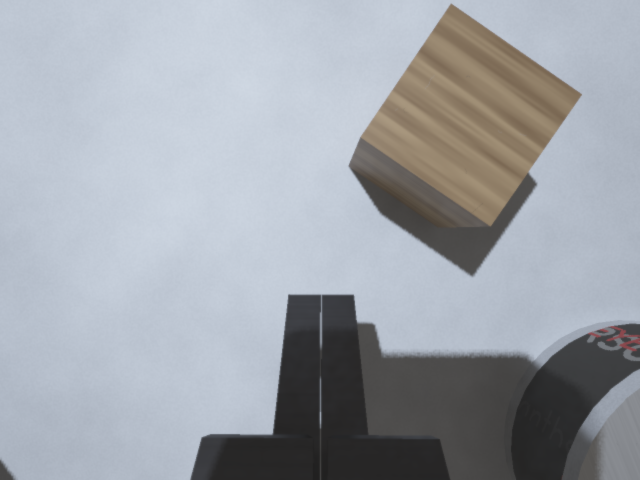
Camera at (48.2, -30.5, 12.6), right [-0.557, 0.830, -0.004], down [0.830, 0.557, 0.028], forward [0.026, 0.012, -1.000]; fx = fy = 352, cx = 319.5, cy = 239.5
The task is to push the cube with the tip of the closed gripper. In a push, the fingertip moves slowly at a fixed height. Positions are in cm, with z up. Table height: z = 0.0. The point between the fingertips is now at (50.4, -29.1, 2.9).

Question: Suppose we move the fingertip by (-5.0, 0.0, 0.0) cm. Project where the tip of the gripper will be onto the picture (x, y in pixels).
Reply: (423, 170)

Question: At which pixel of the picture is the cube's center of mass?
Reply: (443, 136)

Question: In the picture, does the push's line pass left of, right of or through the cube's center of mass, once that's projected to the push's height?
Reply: Through it

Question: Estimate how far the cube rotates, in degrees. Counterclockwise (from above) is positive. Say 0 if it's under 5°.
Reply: 0

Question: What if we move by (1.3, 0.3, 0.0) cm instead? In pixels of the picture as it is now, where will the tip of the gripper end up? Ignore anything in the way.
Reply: (304, 367)

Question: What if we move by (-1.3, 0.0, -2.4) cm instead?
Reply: (342, 273)

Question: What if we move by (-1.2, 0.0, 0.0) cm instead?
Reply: (345, 286)

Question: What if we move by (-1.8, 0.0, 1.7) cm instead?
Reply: (364, 276)
